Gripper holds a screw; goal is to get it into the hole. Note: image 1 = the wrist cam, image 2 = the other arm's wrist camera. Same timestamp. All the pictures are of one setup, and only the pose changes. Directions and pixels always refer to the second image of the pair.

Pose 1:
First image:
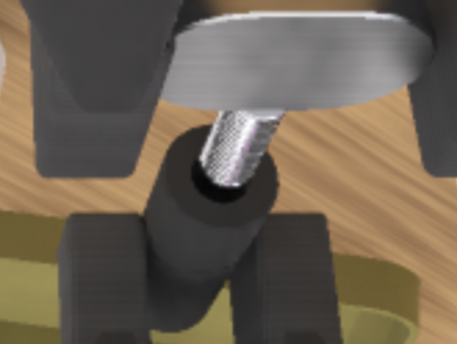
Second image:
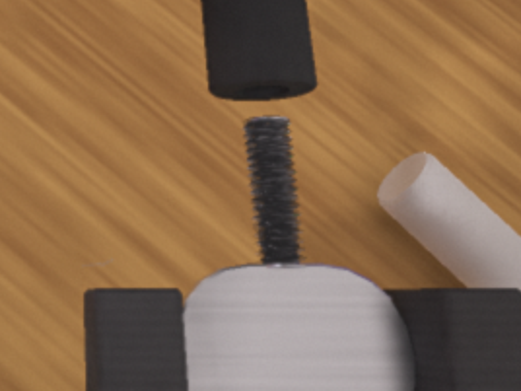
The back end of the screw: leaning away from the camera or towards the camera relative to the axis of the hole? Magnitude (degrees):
0.0°
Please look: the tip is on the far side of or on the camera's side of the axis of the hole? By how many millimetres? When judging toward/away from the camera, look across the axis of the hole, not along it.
0 mm
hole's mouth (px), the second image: (262, 91)
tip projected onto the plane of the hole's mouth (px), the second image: (262, 91)

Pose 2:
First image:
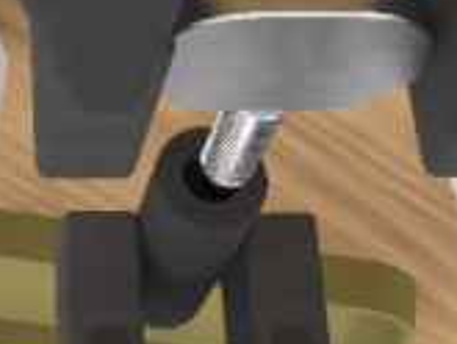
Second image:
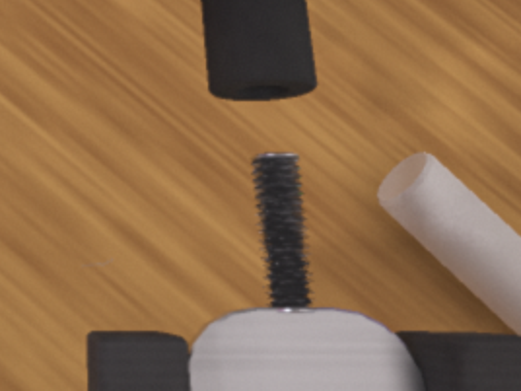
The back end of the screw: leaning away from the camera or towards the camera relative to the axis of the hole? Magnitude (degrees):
0.0°
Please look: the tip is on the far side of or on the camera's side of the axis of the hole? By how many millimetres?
2 mm to the camera's side
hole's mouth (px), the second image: (262, 91)
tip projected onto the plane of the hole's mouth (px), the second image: (266, 88)

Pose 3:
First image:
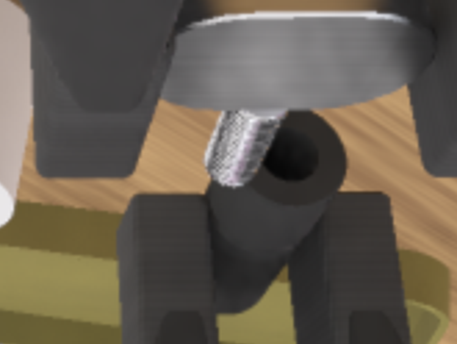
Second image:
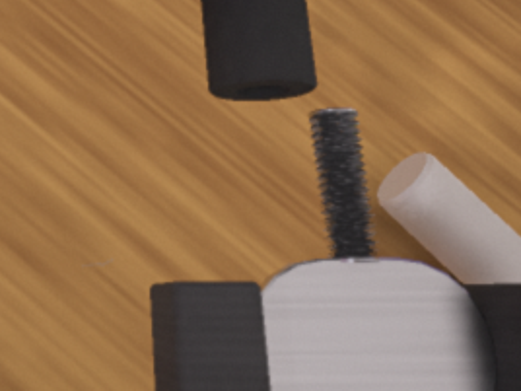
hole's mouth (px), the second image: (262, 91)
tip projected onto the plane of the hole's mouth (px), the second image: (328, 87)

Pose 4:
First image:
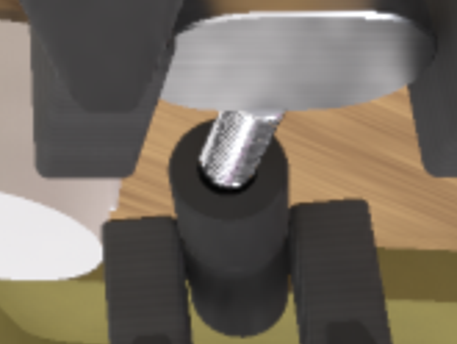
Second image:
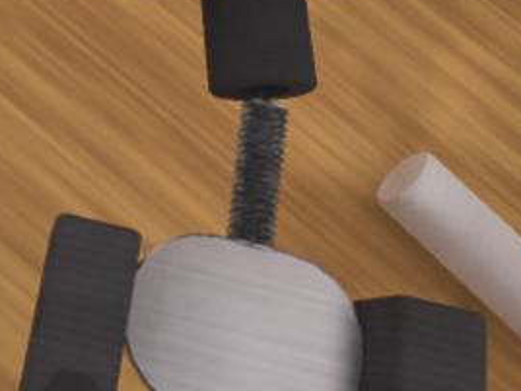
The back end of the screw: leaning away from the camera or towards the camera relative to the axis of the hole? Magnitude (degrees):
6.0° towards
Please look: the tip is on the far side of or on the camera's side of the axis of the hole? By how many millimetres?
0 mm
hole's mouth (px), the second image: (262, 91)
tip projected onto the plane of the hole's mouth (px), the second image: (263, 90)

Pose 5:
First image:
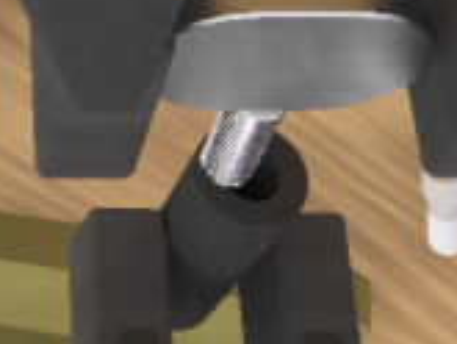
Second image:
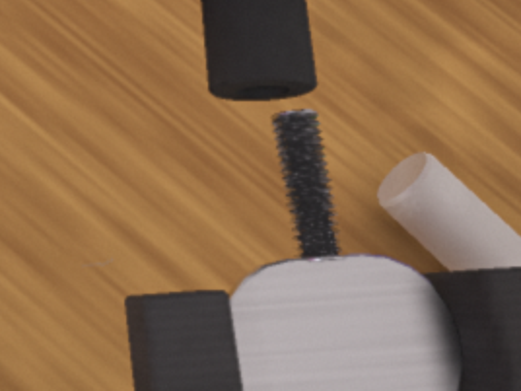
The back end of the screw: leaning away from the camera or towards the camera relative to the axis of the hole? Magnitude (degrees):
1.3° away
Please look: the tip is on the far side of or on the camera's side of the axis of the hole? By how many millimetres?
1 mm to the far side
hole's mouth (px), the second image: (262, 91)
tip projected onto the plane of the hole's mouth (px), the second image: (290, 91)
